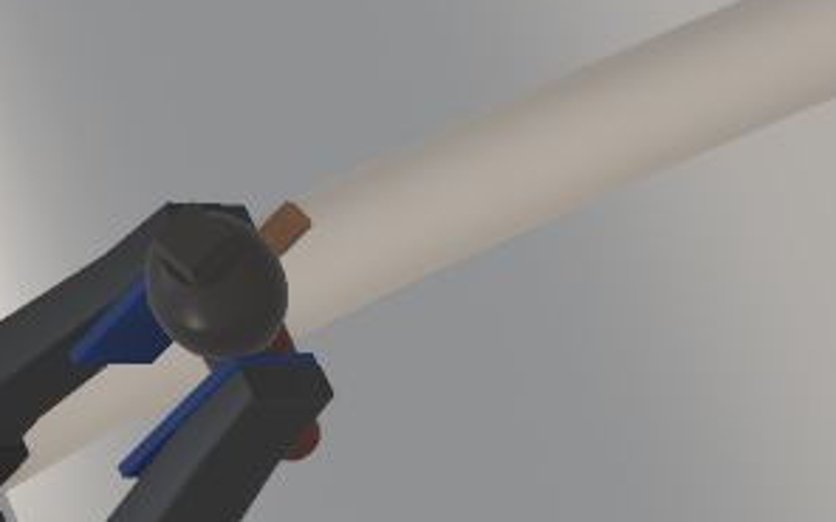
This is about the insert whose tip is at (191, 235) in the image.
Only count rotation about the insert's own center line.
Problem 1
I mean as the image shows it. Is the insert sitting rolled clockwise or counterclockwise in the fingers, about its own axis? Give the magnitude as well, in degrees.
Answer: 22° counterclockwise
